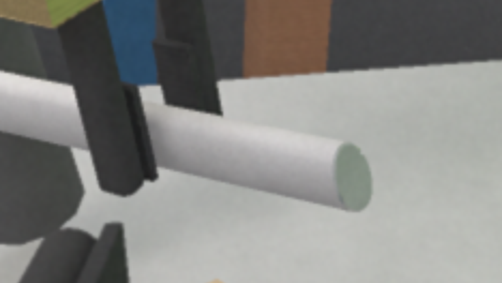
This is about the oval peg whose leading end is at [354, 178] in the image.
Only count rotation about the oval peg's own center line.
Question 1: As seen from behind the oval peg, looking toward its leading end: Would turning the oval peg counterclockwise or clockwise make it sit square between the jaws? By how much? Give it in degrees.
32° counterclockwise

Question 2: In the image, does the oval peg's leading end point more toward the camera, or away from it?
Toward

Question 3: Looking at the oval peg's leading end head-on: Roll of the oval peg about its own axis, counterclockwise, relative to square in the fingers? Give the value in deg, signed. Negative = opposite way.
32
